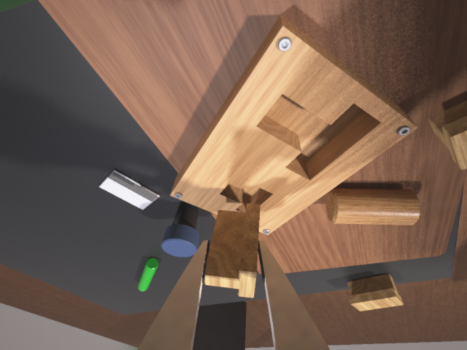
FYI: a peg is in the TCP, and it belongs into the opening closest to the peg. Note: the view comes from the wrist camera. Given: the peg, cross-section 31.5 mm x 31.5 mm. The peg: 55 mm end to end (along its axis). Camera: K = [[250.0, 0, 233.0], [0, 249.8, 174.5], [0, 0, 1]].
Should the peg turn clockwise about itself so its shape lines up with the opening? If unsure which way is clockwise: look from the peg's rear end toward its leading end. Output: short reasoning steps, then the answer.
Across its leading end, its midline runs from (219, 214) to (257, 217)
Matched to the opening, that would run from (222, 207) to (254, 223)
So it's rolled about 31° anticlockwise
Answer: yes
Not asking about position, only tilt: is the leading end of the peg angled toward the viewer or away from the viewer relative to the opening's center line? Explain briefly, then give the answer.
If it were straight, the peg would be seen about 54° from end-on
It's seen about 50° from end-on
Its rear end leans 54 - 50 = 4° toward the viewer, so its leading end points away from the viewer
Answer: away
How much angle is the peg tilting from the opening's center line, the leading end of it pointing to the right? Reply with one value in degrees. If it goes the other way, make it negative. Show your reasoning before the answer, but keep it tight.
Leading end at (238, 215)
50 mm back along its center line: (230, 276)
If it were straight, that would be at (234, 280)
The difference has a component of 4.2 px to the left
At about 1.58 px/mm, that's 4.2 / 1.58 = 2.7 mm
Its rear end leans asin(2.7 / 50) = 3° that way, so its leading end points to the right
Answer: 3
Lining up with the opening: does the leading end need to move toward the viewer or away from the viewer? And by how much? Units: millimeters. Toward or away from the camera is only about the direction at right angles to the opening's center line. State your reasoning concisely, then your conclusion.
Leading end at (238, 215), opening at (242, 197)
Gap along the axis ≈ 15.8 mm
Pushed straight in, it lands at (239, 200)
Its miss has a component of 3.0 px away from the viewer
Scale that way ≈ 0.78 px/mm
Offset = 3.0 / 0.78 = 3.8 mm
Answer: toward, 3.8 mm
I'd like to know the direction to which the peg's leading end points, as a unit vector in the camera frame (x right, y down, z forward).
[0.12, -0.64, 0.76]
